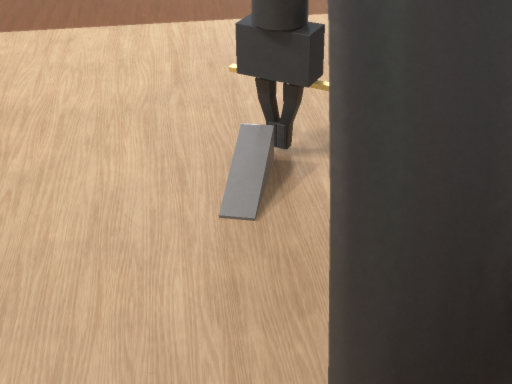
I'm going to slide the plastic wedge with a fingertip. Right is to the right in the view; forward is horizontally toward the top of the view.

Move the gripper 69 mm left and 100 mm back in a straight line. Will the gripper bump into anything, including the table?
Yes.
